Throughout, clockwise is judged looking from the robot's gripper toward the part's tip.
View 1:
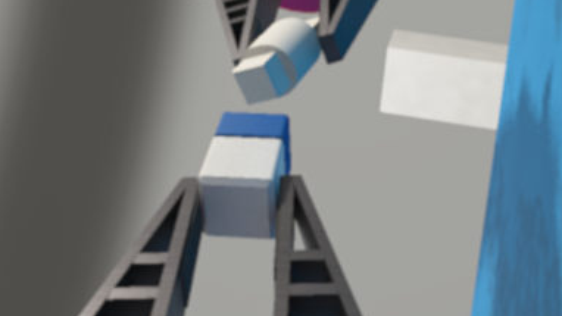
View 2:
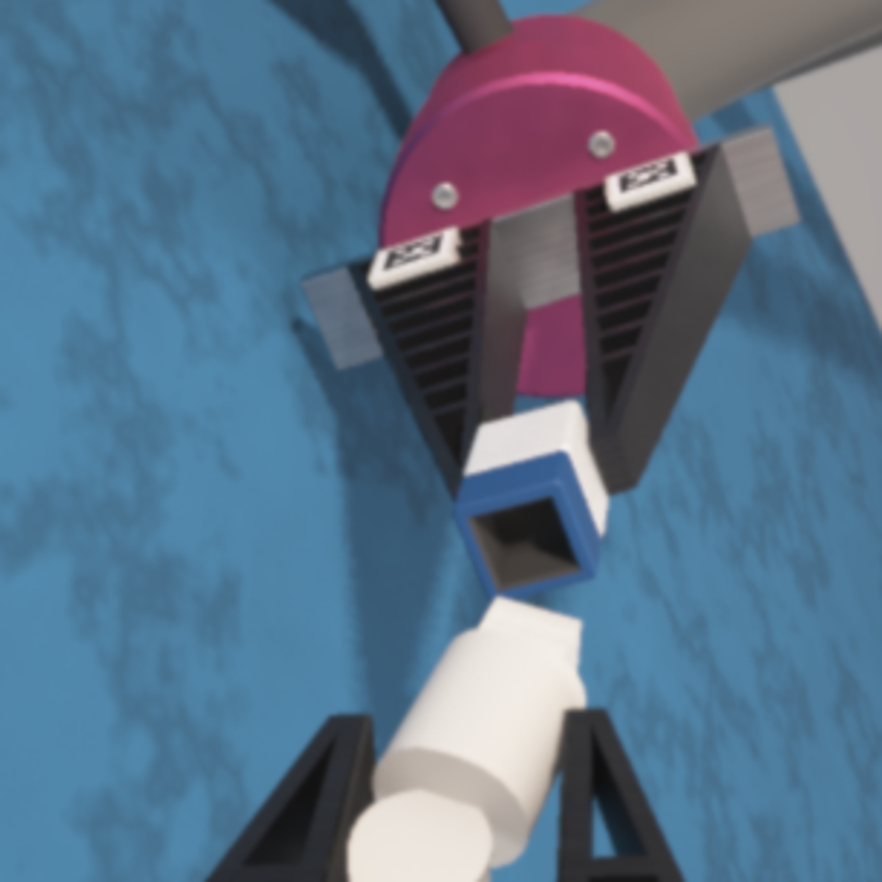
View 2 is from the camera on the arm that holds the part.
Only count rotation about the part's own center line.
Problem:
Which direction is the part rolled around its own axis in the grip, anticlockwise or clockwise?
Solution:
Clockwise
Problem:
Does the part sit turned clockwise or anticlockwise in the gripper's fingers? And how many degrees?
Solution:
6° clockwise
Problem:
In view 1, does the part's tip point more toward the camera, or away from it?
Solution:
Toward
